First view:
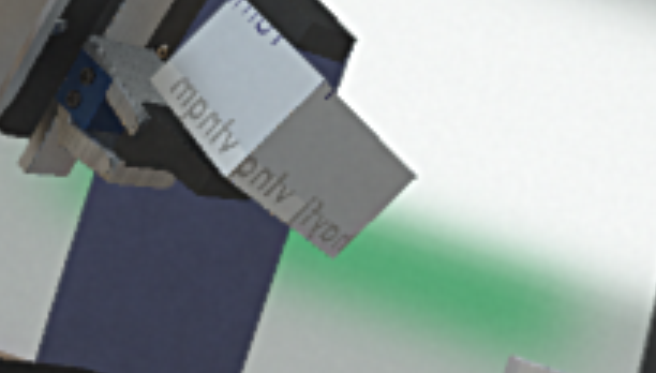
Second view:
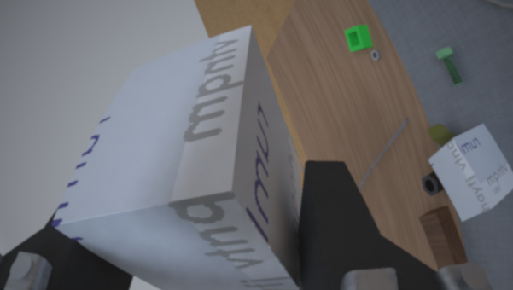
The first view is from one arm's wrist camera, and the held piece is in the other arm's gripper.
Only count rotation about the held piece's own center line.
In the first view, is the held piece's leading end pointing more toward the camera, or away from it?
toward
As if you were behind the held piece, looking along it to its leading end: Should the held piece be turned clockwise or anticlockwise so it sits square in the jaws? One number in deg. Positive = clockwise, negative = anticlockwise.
16
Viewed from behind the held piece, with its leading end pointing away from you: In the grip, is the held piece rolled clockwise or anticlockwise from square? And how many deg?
anticlockwise, 16°
